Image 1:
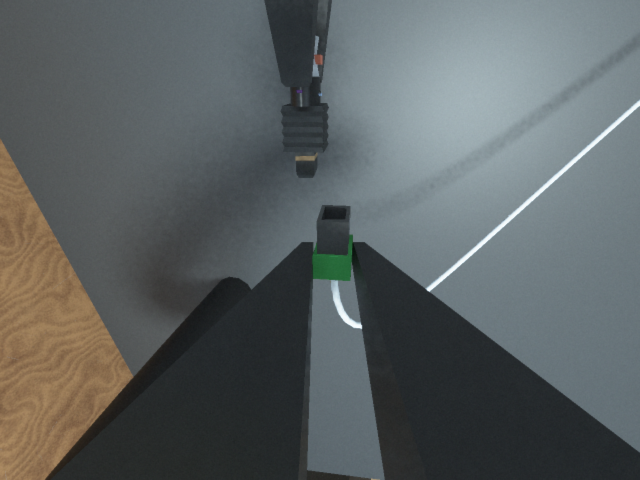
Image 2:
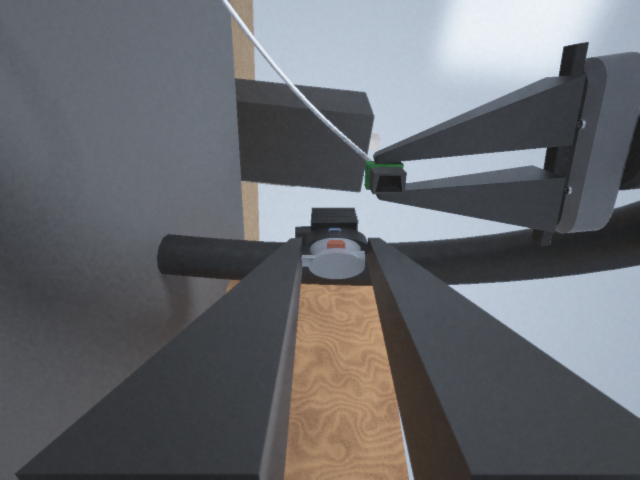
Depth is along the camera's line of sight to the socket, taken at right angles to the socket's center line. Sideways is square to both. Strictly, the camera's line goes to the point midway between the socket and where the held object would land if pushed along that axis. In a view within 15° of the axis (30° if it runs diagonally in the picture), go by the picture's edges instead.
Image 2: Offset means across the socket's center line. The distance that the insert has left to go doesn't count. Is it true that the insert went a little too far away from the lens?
Yes
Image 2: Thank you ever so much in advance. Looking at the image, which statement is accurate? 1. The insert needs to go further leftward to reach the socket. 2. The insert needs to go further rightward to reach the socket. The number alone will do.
2
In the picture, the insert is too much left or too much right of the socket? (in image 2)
Too much left
